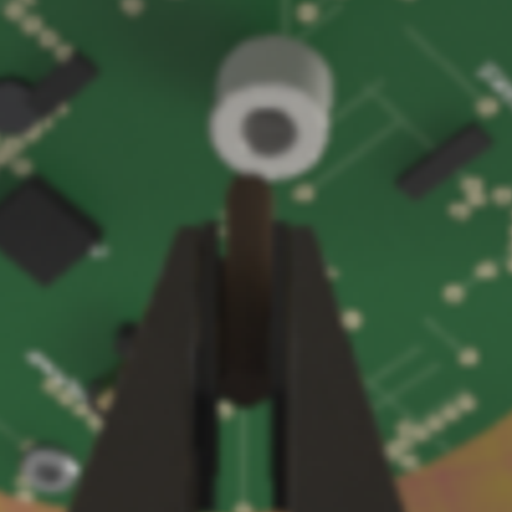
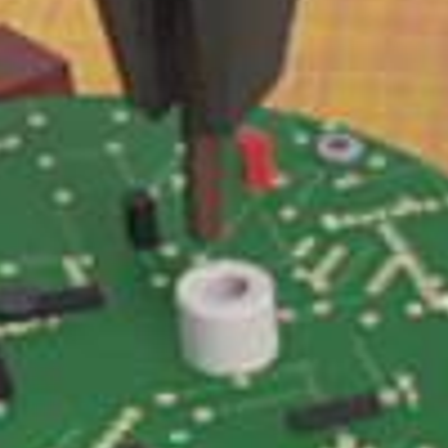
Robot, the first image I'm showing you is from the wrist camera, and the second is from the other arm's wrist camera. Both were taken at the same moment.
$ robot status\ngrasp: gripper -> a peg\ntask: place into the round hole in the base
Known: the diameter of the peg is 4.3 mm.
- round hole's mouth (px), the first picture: (267, 132)
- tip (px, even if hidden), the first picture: (250, 180)
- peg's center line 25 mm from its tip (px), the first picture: (245, 352)
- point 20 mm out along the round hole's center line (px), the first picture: (247, 254)
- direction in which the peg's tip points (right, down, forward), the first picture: [0.00, -0.64, 0.77]
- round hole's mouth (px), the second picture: (224, 286)
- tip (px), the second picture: (205, 241)
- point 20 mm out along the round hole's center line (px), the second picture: (207, 133)
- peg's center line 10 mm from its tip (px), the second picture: (201, 167)
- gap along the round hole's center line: 6.6 mm
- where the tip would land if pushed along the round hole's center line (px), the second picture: (211, 289)
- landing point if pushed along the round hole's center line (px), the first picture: (256, 142)
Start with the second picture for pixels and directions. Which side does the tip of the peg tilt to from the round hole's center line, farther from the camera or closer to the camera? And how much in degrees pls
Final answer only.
farther, 4°
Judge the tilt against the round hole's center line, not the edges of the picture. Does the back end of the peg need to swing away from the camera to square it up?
Yes
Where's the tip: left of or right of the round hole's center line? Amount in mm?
left, 1.5 mm
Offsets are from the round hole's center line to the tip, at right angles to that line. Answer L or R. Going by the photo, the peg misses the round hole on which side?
L
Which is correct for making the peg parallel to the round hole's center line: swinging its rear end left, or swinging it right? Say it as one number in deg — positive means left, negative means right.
3
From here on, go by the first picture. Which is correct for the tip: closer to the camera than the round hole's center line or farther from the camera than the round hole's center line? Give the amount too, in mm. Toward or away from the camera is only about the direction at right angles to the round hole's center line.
farther, 1.3 mm
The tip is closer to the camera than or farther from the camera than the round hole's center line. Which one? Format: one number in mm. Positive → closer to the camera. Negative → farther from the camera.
-1.3
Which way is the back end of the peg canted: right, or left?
It's canted right.
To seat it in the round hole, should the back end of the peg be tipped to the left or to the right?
left
